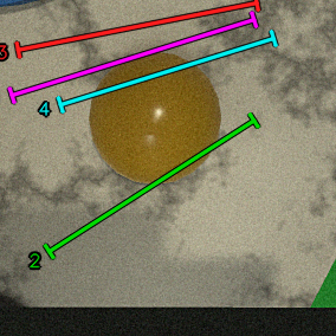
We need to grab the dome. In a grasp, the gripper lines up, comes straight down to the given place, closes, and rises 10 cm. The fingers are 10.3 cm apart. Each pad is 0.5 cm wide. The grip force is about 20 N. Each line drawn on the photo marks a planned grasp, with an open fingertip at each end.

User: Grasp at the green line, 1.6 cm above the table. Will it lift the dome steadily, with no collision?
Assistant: No.
